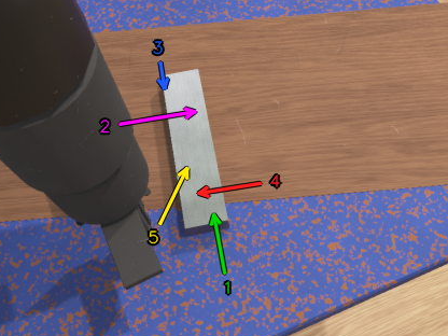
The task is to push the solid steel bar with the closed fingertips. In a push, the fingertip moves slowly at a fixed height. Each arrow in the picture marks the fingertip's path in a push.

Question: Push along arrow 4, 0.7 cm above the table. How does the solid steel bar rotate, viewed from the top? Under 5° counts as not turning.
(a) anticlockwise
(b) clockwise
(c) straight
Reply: b

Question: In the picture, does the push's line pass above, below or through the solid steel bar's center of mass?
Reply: Below it

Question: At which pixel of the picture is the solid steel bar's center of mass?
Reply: (193, 147)

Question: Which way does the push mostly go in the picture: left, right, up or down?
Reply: left

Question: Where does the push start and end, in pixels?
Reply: From (260, 183) to (199, 193)
